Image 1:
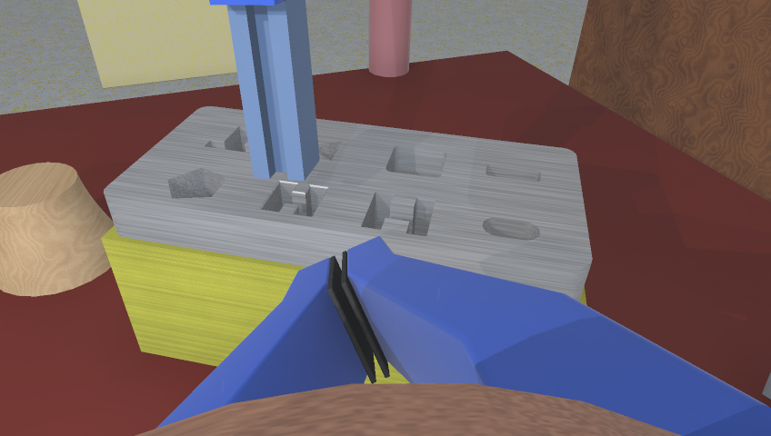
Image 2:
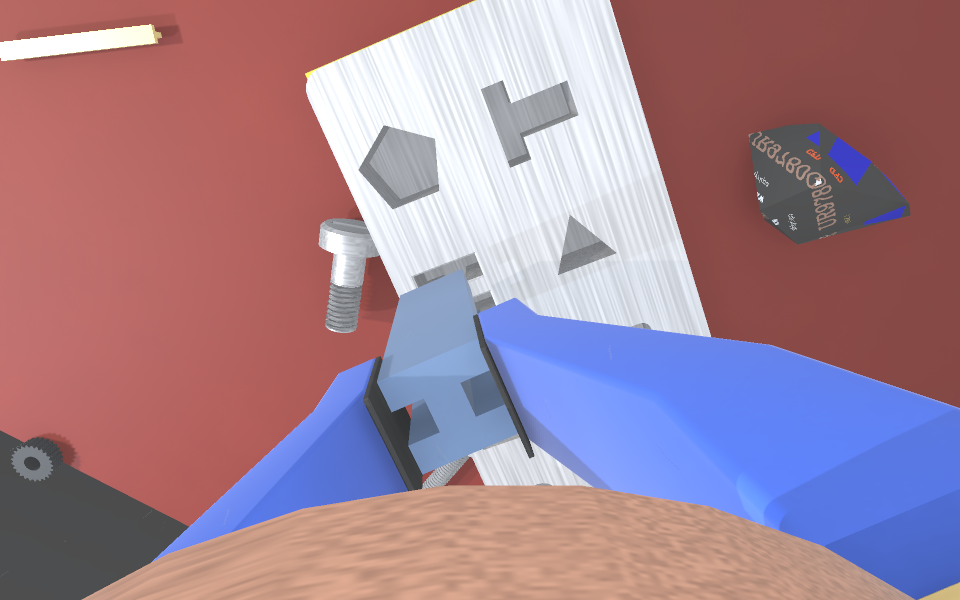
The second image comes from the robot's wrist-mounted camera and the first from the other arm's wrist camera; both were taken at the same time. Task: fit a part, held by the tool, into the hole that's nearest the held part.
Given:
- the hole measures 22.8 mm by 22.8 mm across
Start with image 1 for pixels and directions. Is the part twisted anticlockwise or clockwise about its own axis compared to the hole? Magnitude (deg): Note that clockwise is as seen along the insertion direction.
1.4 deg anticlockwise

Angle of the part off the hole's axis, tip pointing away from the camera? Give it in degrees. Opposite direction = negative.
-7.0

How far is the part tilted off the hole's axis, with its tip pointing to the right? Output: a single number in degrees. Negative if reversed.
1.6

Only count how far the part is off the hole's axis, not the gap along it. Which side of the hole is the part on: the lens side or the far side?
the lens side

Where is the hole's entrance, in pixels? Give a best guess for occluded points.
(295, 197)

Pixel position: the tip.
(287, 168)

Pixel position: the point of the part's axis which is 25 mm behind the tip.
(280, 111)

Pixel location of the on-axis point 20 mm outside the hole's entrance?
(291, 158)

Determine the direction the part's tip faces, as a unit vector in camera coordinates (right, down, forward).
[0.02, 0.87, 0.49]

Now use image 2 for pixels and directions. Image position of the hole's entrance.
(456, 295)

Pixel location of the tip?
(444, 311)

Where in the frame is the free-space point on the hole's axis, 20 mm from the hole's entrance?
(454, 314)

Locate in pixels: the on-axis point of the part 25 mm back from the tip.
(445, 332)

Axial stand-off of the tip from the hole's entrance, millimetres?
16.5 mm

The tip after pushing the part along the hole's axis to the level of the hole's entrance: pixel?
(447, 296)

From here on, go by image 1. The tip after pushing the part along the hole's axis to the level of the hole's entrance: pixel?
(290, 201)

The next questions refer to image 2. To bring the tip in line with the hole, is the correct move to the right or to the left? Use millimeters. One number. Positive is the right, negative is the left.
3.1

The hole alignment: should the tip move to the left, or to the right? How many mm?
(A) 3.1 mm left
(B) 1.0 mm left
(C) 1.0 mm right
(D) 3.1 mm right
D
